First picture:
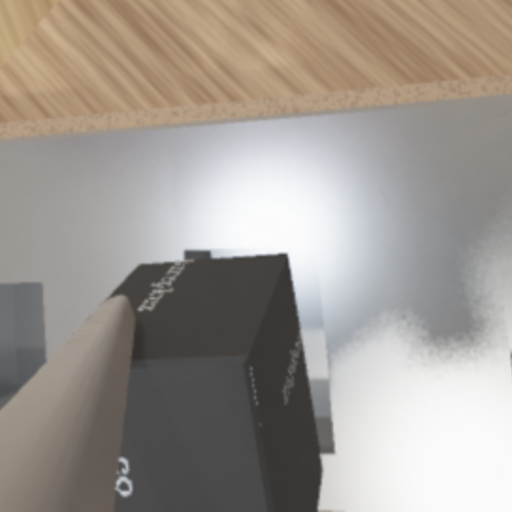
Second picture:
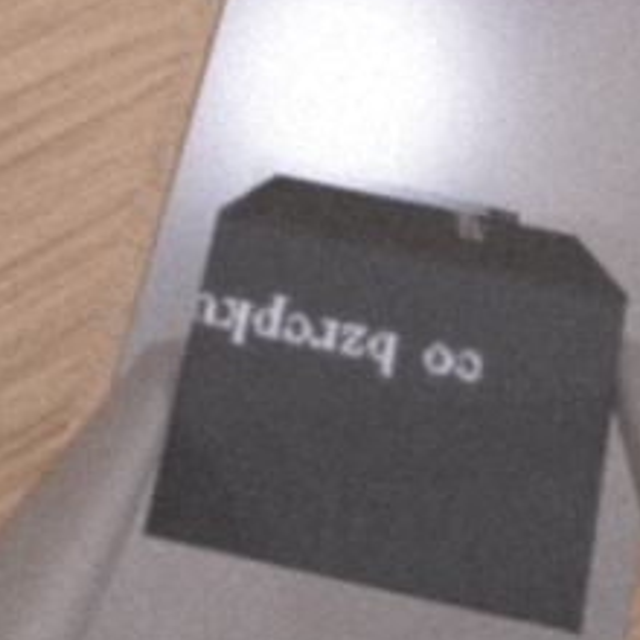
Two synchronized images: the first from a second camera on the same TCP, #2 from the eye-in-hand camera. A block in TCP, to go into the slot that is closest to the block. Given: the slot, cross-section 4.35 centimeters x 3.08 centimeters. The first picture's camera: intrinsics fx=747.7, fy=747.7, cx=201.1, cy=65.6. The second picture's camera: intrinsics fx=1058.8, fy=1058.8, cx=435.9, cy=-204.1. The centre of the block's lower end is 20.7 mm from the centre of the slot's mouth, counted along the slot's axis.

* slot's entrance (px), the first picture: (256, 348)
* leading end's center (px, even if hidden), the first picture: (230, 363)
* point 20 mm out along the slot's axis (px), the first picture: (232, 376)
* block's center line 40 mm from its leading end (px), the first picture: (173, 495)
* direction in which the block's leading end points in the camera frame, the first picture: [0.24, -0.09, 0.97]
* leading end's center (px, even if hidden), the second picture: (404, 316)
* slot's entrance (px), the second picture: (367, 285)
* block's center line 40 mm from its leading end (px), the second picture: (392, 404)
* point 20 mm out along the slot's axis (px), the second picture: (385, 312)
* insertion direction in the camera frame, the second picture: [-0.18, 0.26, 0.95]
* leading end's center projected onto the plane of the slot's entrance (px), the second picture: (384, 288)
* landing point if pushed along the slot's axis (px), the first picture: (255, 335)

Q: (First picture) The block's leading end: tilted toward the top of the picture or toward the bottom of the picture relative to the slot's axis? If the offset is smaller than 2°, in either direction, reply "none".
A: up

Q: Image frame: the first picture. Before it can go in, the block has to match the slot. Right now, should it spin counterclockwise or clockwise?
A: clockwise

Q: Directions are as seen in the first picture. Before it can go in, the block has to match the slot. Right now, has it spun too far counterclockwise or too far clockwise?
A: counterclockwise

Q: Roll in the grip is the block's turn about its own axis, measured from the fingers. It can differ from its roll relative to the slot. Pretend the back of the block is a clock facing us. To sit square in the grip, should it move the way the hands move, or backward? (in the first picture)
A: It should move backward, 11.1°.

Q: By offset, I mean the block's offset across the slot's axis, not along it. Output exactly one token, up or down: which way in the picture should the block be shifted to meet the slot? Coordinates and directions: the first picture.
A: down

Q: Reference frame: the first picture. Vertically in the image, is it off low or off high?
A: High

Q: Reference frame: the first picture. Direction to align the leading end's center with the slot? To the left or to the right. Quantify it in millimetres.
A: right, 0.3 mm

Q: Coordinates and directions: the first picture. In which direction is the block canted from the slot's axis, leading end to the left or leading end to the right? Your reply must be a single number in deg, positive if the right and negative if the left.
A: -3.5

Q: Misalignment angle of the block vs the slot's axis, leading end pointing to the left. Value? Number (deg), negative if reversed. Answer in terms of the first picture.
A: 3.5
